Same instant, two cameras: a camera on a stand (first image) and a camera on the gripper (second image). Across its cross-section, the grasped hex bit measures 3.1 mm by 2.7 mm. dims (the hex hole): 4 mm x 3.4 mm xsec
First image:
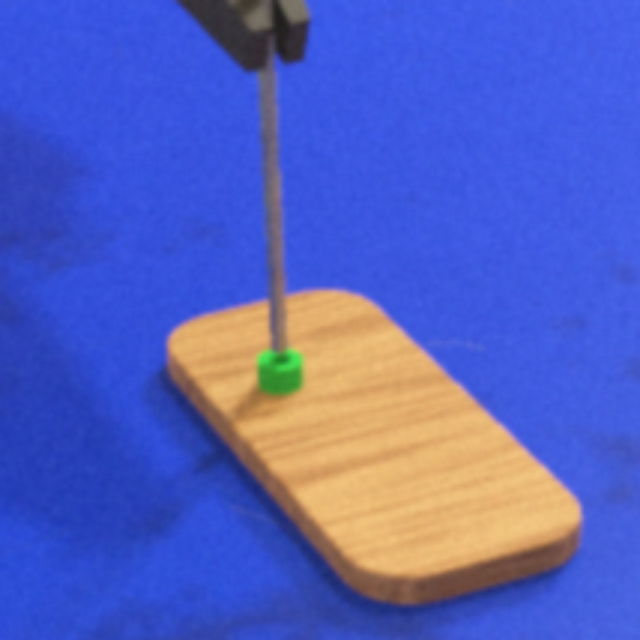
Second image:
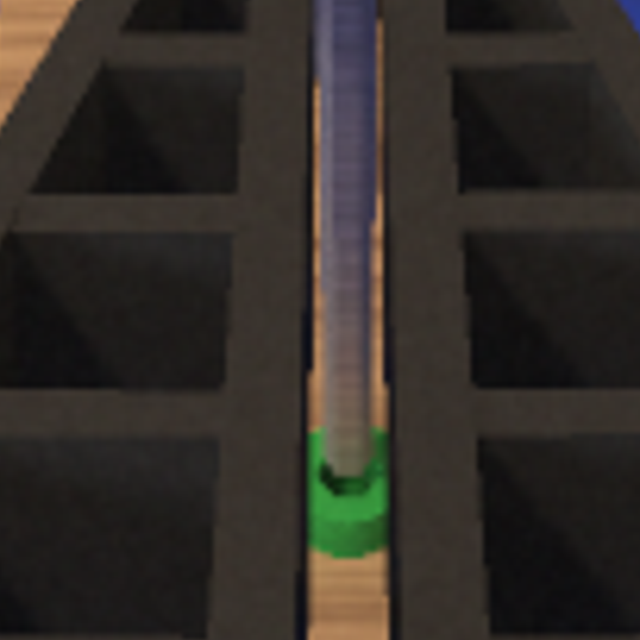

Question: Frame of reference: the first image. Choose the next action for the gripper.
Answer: It's lined up and straight, so push it straight in.
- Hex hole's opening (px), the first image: [279, 359]
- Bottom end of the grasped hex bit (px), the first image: [279, 350]
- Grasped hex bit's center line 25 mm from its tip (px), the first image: [273, 215]
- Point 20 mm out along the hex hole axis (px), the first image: [274, 252]
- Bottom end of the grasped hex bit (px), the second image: [348, 459]
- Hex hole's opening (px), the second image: [348, 471]
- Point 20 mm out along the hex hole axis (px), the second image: [349, 298]
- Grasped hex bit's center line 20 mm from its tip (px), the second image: [347, 284]
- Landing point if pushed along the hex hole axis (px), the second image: [348, 472]
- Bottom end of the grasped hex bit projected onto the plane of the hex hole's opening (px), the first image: [279, 358]
